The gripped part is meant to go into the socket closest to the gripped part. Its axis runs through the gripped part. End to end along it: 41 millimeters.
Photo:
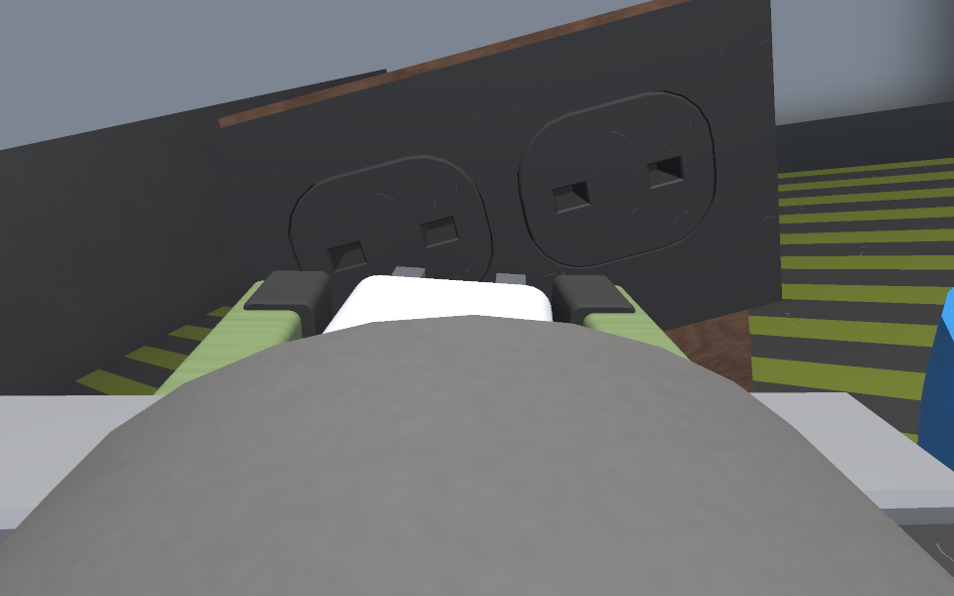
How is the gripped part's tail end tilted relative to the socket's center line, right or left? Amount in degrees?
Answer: left, 9°
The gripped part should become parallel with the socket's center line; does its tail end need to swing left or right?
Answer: right
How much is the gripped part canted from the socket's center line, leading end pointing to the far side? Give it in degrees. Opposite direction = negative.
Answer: -4
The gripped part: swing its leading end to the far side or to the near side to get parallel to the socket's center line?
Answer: far side
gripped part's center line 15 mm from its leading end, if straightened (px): x=464, y=303
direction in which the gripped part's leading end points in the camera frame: [0.08, -0.41, 0.91]
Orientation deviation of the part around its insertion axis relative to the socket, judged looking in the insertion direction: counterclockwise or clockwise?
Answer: clockwise
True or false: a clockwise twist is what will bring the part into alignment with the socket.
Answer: False
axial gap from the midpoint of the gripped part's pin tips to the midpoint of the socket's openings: 8.3 mm
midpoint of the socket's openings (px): x=392, y=244
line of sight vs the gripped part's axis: 23°
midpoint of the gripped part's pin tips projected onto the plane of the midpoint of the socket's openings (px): x=459, y=266
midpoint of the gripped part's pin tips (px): x=460, y=278
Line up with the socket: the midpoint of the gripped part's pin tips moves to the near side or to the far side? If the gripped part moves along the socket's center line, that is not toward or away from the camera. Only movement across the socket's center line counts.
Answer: near side
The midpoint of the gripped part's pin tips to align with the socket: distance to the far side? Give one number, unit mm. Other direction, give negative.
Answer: -4.5
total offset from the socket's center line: 16.1 mm
